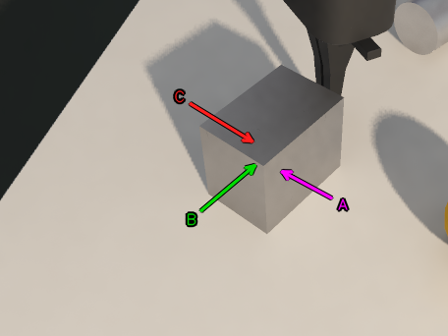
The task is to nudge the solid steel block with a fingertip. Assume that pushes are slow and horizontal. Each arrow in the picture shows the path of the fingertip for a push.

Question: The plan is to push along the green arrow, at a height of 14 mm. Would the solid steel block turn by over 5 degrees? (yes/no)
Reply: yes
